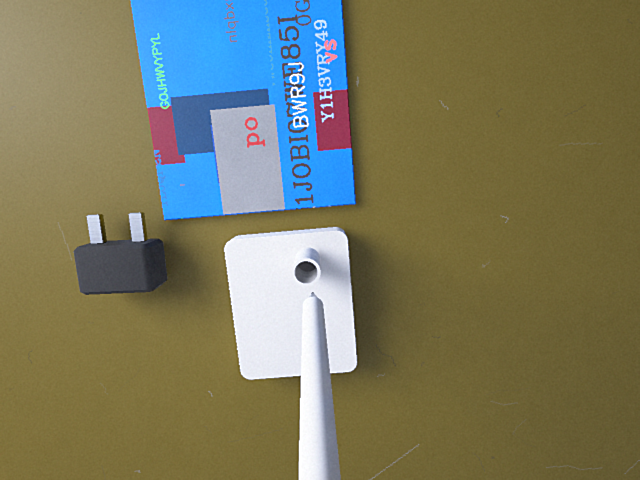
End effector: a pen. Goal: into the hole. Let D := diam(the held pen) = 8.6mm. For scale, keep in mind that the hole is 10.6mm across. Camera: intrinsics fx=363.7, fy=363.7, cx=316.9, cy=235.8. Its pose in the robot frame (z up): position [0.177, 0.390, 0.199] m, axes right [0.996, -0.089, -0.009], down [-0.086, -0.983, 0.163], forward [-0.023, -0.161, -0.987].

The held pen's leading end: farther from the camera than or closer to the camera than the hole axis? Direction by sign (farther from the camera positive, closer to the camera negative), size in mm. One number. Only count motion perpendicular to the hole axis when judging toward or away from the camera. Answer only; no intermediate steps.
+9.1

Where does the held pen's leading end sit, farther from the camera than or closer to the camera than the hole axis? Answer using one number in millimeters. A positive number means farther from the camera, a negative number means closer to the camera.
+9.1

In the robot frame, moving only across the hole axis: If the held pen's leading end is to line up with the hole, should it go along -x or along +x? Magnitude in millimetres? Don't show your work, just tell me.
-x, 2.2 mm

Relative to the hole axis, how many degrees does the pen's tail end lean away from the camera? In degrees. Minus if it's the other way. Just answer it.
+5.4

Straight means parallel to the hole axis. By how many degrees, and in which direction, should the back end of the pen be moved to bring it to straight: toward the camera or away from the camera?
5.4°, toward the camera

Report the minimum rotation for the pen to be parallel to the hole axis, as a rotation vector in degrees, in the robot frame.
[-6, -2, 0]

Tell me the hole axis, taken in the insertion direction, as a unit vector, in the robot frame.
[0.00, 0.00, -1.00]

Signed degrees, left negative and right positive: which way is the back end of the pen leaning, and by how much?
+2.7°

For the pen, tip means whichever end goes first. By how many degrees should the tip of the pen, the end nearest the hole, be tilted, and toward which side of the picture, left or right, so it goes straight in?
2.7° to the right
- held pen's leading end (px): [312, 292]
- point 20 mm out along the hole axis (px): [304, 285]
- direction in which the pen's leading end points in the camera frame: [-0.03, -0.26, 0.97]
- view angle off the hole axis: 15.2 deg
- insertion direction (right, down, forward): [0.01, -0.16, 0.99]
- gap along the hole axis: 0.2 mm
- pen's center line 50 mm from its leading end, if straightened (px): [309, 341]
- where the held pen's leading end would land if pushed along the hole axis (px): [312, 292]
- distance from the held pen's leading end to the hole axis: 9.9 mm
